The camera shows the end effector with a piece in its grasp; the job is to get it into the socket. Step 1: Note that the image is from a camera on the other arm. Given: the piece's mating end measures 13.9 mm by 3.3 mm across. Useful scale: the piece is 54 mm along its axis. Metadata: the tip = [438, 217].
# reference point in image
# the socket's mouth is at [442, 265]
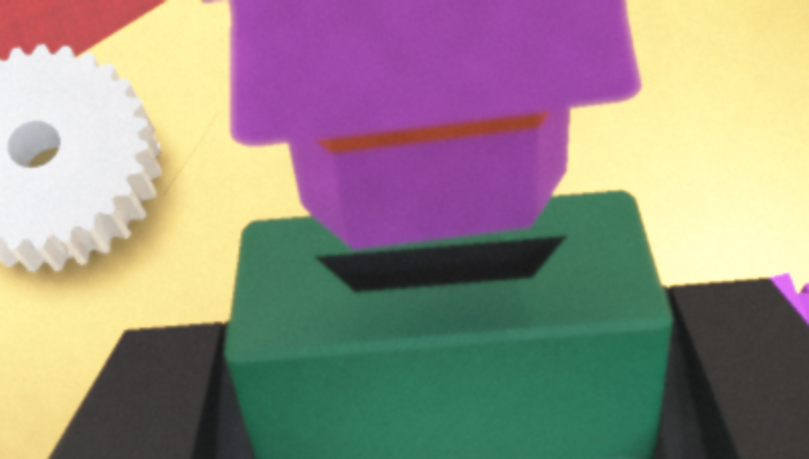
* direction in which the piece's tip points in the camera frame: [0.06, 0.58, 0.81]
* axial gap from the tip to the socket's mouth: 4 mm
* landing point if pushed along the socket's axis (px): [443, 280]
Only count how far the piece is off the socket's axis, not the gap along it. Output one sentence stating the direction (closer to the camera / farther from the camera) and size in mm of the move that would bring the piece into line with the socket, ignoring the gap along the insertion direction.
Move it 1 mm farther from the camera.
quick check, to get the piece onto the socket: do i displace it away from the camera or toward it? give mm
away from the camera, 1 mm
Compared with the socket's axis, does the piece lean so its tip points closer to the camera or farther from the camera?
farther
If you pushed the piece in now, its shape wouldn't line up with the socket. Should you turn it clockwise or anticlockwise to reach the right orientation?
Turn it clockwise.
